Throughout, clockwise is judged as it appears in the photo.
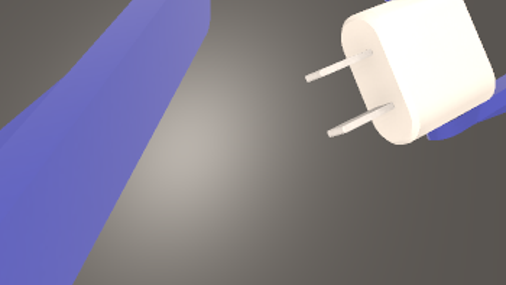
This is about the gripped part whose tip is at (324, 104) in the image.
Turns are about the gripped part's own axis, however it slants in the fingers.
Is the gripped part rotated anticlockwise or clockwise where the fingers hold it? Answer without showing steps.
anticlockwise

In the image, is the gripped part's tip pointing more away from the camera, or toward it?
toward
